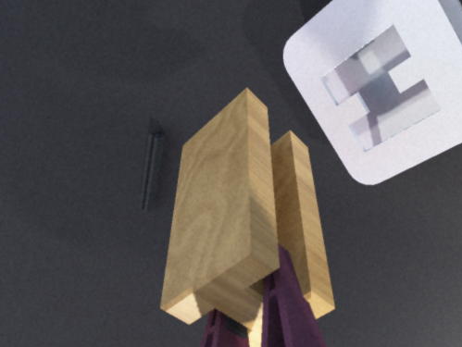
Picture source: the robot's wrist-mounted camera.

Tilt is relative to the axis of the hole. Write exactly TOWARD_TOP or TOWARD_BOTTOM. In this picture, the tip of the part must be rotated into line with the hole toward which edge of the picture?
TOWARD_BOTTOM
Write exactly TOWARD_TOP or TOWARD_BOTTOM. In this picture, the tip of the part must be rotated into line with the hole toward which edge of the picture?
TOWARD_BOTTOM
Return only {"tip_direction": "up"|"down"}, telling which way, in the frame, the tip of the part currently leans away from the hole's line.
{"tip_direction": "up"}
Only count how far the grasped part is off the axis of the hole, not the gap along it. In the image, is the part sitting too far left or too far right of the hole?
Left
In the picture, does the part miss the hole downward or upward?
It misses downward in the picture.
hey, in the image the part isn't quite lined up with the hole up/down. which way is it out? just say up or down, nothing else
down
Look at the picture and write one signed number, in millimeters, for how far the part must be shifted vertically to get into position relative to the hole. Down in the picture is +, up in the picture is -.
-13.9 mm
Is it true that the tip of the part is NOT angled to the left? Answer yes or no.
no
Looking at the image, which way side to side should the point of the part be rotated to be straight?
Right
